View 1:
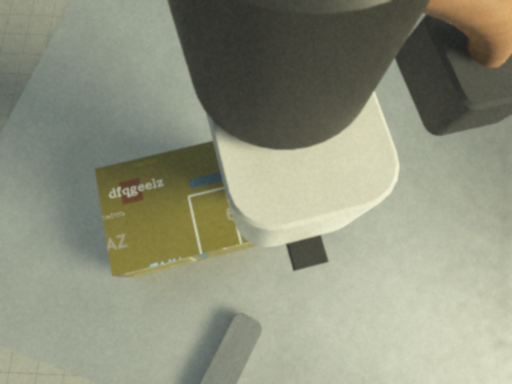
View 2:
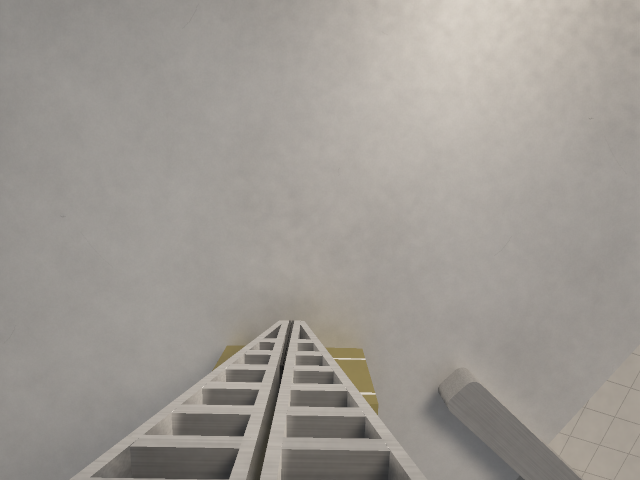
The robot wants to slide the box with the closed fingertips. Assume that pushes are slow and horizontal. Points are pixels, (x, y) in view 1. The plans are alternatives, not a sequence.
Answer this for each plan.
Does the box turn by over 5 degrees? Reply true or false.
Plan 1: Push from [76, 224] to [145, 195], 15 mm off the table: true
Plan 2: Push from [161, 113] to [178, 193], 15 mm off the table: false
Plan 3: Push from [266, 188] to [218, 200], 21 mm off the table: false
